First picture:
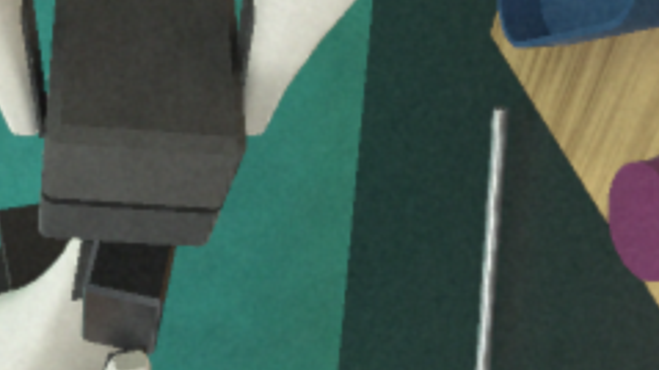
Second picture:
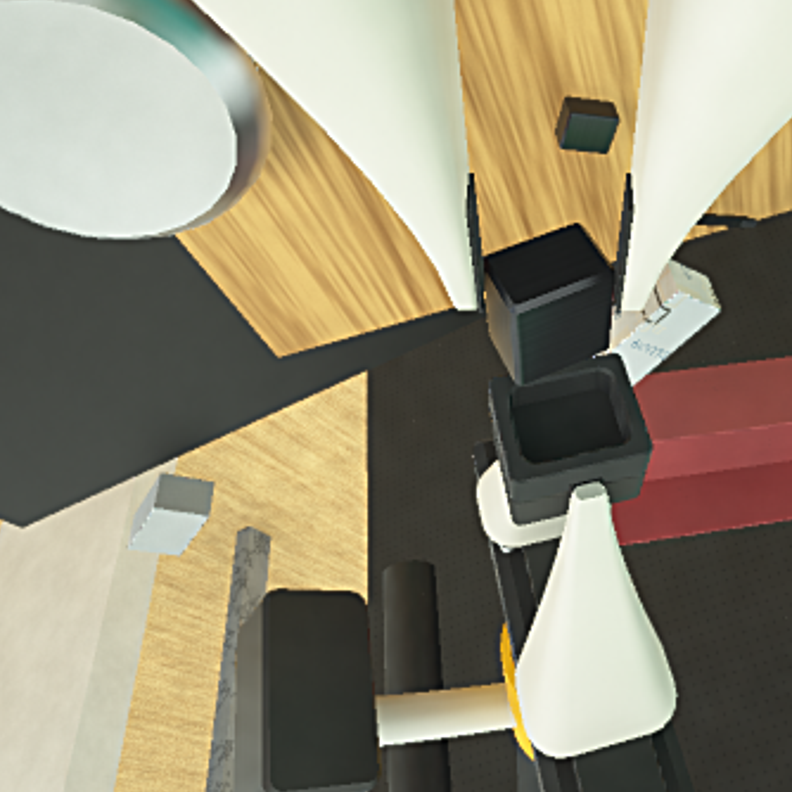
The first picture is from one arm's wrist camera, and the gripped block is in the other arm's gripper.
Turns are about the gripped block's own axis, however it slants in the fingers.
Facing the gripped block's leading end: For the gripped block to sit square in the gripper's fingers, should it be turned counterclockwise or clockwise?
Counterclockwise
